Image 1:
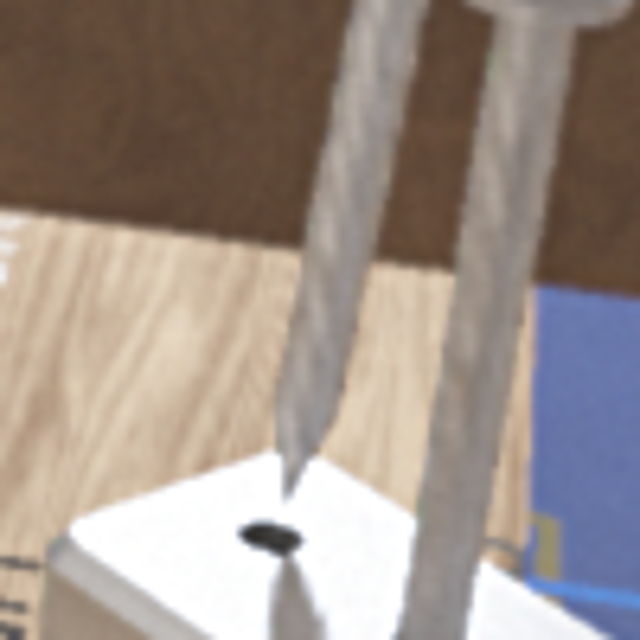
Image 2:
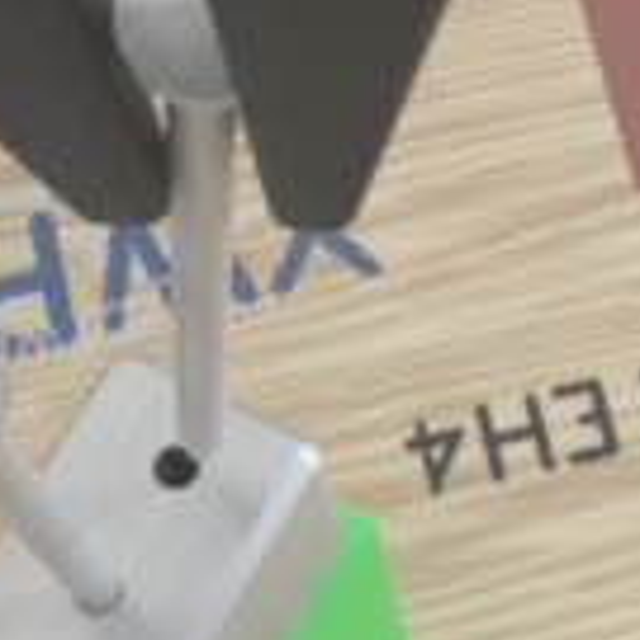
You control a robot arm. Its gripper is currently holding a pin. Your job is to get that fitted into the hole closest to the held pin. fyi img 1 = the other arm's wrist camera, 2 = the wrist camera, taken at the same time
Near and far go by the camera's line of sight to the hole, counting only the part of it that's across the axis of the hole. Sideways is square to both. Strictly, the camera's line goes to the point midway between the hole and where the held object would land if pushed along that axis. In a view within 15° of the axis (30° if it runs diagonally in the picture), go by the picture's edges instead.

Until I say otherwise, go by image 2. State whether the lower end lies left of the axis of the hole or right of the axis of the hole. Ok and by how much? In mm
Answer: 2.4 mm right

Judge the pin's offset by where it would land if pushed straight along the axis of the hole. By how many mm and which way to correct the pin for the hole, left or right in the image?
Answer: 2.4 mm left

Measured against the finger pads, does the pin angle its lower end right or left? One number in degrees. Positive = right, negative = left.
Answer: -11.2

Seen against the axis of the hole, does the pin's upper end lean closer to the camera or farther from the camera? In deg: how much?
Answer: 5.9° closer

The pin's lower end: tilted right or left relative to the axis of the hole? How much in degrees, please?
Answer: 9.5° left
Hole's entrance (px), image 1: [270, 537]
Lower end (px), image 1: [285, 503]
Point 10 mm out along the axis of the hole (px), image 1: [288, 406]
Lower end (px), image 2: [200, 461]
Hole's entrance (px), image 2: [176, 466]
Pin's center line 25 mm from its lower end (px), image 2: [200, 350]
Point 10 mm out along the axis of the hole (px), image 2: [154, 425]
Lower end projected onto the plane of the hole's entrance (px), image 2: [203, 466]
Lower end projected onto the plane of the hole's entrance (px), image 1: [283, 519]
